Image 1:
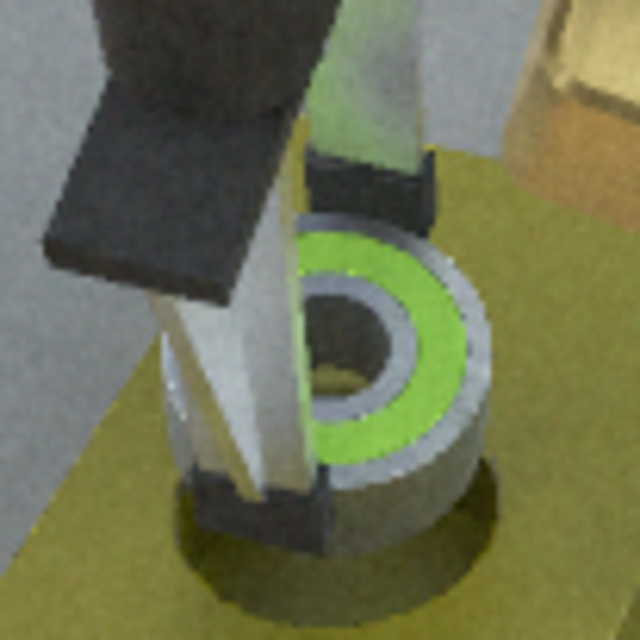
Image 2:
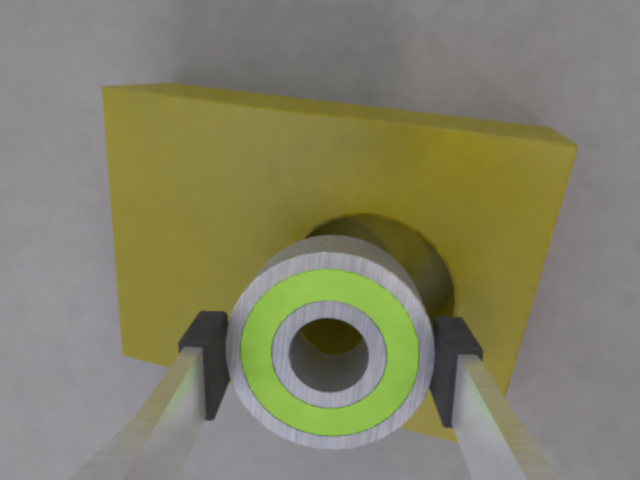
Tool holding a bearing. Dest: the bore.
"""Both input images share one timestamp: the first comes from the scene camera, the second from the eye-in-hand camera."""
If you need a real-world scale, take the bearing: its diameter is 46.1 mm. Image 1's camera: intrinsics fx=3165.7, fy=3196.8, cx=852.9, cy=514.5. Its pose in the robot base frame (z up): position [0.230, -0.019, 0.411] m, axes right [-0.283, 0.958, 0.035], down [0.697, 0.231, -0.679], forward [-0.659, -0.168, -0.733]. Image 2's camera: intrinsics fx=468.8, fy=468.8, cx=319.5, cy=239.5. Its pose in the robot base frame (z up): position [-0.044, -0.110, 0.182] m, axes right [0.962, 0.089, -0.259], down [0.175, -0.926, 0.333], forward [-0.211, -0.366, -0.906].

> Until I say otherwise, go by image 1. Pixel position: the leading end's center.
(327, 418)
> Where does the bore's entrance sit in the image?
(338, 502)
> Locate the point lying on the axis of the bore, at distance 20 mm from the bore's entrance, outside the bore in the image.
(326, 405)
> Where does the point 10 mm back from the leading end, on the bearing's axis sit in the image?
(328, 381)
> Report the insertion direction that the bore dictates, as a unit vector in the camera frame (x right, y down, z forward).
[-0.04, 0.68, 0.73]
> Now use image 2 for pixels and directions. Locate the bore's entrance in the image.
(365, 298)
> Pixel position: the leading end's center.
(332, 322)
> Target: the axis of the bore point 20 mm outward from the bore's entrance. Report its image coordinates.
(350, 337)
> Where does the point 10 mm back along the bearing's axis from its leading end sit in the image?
(330, 338)
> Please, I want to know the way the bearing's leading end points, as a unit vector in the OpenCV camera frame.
[0.07, -0.20, 0.98]
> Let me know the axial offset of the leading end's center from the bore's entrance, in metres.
0.0099
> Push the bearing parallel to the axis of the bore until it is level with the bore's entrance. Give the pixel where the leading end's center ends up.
(341, 305)
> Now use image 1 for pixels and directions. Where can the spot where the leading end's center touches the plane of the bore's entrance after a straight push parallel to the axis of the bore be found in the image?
(333, 466)
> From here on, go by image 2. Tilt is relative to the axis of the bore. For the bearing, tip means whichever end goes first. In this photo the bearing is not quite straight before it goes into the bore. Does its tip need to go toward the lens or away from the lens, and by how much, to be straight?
Toward the lens, 12°
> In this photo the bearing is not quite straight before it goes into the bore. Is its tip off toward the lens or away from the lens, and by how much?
Away from the lens, 12°
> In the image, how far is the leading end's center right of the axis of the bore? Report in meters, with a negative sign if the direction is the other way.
-0.0054
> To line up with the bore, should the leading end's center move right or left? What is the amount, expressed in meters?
0.0054 m right
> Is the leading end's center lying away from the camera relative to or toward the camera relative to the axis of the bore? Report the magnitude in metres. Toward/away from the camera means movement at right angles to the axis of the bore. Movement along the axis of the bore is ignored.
0.0049 m away
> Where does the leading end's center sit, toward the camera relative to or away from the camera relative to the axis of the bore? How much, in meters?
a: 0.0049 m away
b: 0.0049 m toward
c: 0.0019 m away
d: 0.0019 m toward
a
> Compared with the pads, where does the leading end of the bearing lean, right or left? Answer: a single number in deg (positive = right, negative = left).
+2
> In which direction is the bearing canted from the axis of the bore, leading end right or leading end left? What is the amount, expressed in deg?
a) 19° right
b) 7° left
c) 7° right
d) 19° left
b
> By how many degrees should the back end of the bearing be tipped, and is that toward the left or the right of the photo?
7°, toward the left.
